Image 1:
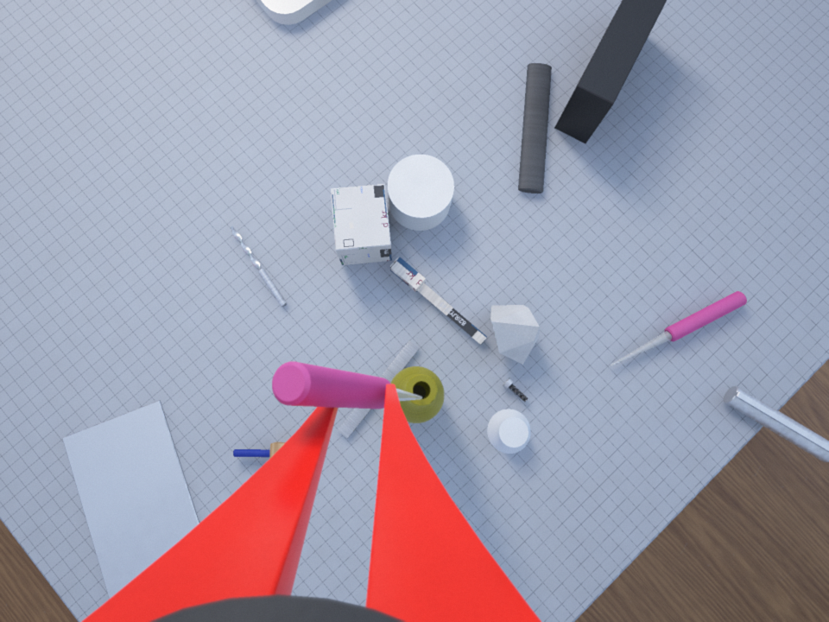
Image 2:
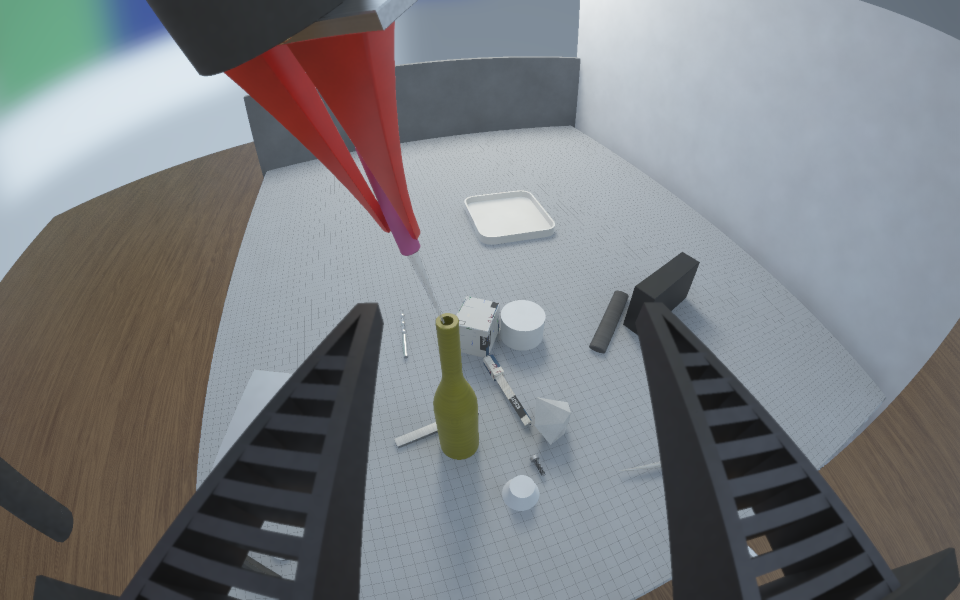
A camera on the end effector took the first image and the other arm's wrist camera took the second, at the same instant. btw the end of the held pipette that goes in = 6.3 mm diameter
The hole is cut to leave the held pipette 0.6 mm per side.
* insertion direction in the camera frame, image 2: [0.01, 0.74, 0.67]
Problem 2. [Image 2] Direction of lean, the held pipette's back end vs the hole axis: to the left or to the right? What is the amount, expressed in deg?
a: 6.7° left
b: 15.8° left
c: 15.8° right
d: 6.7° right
b
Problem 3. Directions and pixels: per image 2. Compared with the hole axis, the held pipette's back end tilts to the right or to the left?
left
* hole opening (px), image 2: (447,320)
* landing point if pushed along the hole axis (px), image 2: (443,324)
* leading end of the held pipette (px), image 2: (443,322)
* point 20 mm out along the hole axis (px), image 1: (423,388)
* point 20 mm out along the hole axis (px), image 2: (444,293)
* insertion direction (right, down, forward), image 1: [-0.02, 0.17, 0.99]
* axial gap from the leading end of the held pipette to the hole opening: 1.2 mm
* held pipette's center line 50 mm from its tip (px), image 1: (375,392)
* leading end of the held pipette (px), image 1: (420,397)
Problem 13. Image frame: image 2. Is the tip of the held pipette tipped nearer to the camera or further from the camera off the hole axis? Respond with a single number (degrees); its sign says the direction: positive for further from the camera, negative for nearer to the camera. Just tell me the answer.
-11.3
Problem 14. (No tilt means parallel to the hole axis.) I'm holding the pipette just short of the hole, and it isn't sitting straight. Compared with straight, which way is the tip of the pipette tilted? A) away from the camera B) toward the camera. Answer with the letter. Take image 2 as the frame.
B
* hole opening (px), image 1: (421,390)
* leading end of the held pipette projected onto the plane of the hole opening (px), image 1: (420,397)
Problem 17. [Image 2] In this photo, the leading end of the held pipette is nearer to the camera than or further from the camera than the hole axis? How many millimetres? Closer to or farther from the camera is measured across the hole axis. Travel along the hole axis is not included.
nearer, 2.5 mm
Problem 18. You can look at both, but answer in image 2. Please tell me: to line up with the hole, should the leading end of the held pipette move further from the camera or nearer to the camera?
further
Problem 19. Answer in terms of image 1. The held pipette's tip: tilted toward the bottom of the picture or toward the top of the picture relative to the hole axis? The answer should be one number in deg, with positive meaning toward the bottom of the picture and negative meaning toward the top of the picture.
1.0
